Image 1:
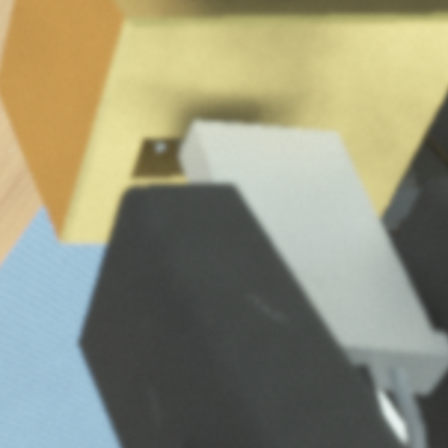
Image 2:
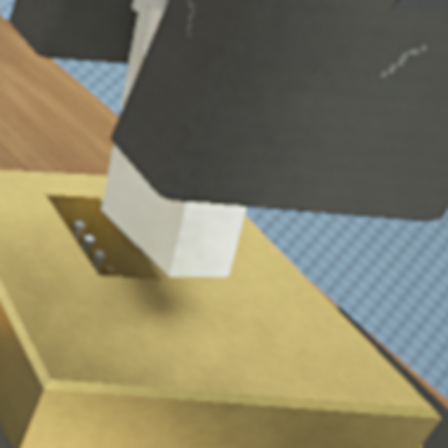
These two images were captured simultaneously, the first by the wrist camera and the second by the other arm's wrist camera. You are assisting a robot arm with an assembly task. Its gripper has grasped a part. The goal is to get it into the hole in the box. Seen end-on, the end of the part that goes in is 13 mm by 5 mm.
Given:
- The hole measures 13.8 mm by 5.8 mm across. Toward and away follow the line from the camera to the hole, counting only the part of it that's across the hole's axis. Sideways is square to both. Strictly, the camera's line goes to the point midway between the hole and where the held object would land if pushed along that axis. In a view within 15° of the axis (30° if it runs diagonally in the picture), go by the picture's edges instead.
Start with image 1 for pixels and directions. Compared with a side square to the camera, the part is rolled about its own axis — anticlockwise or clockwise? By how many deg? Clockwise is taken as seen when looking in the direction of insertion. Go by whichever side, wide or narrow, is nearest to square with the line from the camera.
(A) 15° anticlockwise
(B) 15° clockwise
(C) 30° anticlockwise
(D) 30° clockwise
D
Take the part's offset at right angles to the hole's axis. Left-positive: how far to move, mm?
4.9 mm
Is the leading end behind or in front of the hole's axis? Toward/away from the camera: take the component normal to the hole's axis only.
In front
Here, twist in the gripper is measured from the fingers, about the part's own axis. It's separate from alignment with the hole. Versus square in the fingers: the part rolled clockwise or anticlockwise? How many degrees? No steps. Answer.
0°
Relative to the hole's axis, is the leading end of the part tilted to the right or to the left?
Right
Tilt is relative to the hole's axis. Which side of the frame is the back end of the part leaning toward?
Left
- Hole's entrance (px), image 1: [203, 157]
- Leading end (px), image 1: [255, 141]
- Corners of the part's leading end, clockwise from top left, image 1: [193, 118], [336, 129], [317, 164], [178, 153]
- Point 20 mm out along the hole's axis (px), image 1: [304, 325]
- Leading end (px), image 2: [159, 243]
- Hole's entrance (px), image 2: [99, 234]
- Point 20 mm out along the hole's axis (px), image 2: [167, 59]
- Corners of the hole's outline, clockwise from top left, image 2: [44, 193], [99, 197], [161, 280], [98, 276]
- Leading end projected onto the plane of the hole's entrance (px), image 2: [153, 256]
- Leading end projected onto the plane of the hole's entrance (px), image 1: [247, 129]
